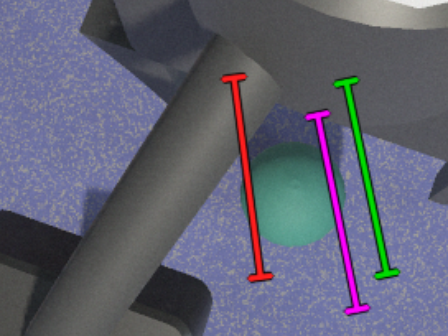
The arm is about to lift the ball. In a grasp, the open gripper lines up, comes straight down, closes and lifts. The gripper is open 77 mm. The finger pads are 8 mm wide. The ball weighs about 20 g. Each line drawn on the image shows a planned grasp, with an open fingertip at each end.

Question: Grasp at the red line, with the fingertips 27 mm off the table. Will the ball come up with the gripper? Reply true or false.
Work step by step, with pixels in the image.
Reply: Open fingertips: (233, 77) and (260, 277)
Way in: clear.
The fingers overlap it by 9 mm from their tips.
They meet a corner or a slope.
That's too steep for friction to hold.
Answer: false
